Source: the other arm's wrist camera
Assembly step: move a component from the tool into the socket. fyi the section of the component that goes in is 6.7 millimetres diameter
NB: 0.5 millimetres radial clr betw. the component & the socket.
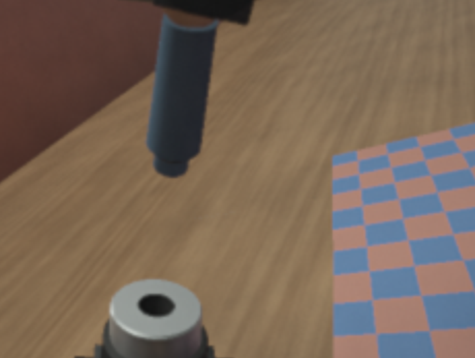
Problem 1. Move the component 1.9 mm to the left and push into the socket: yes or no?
No. Swing the component's rear end 4° to the left and 20° further from the camera, pivoting on its tip. Then make that move, and guide it straight in.
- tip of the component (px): [170, 166]
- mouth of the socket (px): [156, 305]
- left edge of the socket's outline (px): [137, 303]
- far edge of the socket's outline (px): [156, 293]
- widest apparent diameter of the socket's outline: 38 px
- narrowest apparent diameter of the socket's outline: 24 px
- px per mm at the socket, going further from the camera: 3.1
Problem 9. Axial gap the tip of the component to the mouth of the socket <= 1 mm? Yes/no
no
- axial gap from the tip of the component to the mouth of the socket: 29.5 mm
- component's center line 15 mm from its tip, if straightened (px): [173, 88]
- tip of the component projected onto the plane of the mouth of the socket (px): [165, 306]
